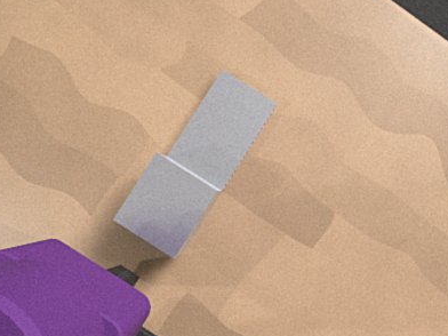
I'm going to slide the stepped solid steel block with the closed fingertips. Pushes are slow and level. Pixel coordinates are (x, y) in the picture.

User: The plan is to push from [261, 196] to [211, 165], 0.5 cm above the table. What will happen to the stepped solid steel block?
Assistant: It slides, and turns counterclockwise by about 20° (seen from above).
